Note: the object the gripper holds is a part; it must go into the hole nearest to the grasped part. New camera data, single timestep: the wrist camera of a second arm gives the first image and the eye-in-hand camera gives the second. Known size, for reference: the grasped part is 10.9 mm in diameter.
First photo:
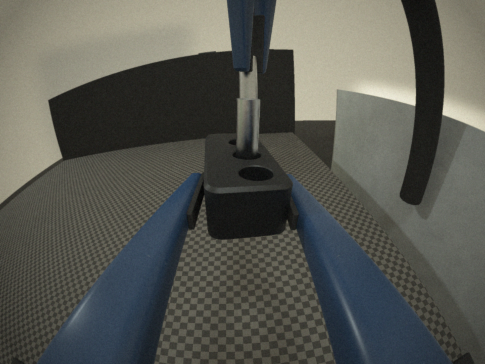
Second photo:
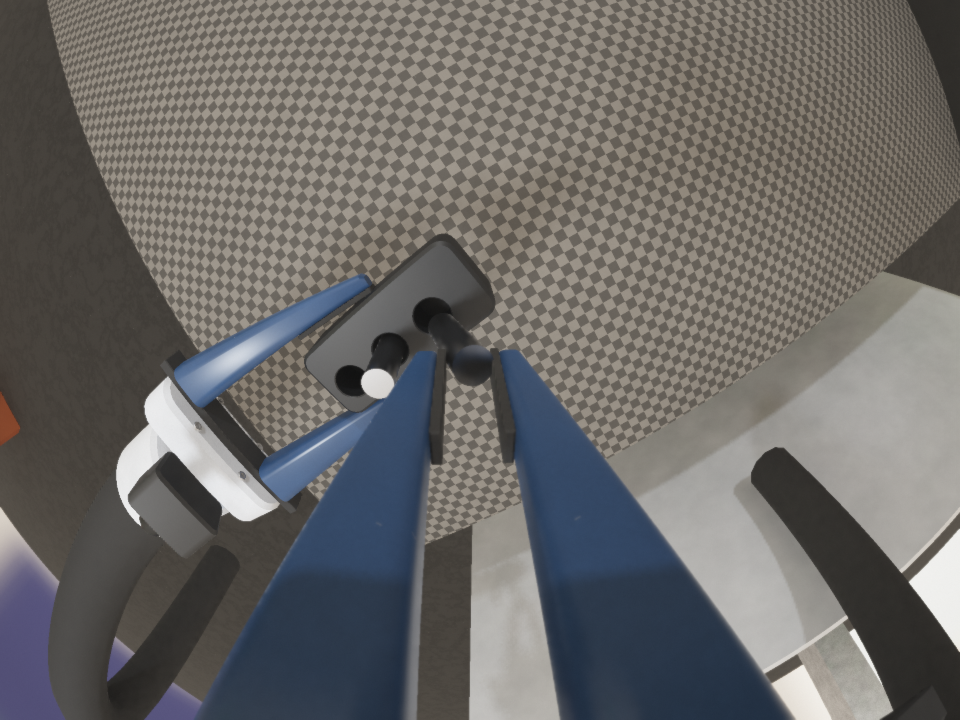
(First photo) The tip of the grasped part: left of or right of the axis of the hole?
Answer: right
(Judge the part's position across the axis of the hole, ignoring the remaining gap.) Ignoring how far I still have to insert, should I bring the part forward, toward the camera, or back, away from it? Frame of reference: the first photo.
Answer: I should bring it forward.
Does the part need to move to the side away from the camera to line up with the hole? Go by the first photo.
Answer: No
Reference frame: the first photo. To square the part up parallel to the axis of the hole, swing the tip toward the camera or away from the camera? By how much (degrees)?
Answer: away, 14°
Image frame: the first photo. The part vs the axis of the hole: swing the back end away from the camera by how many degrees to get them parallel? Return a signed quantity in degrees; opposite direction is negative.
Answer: -14
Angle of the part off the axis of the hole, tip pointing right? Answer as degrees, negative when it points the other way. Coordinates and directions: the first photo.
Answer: 2
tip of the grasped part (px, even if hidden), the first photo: (248, 136)
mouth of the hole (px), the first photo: (240, 141)
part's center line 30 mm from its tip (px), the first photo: (248, 87)
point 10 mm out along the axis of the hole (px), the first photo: (240, 125)
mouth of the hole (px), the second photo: (432, 316)
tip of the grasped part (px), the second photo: (442, 327)
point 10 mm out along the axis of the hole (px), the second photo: (430, 325)
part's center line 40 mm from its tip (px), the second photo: (465, 356)
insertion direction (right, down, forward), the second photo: [-0.05, -0.42, 0.91]
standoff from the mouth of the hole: 2.7 mm
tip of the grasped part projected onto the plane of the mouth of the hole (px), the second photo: (443, 325)
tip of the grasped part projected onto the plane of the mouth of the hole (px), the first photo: (248, 141)
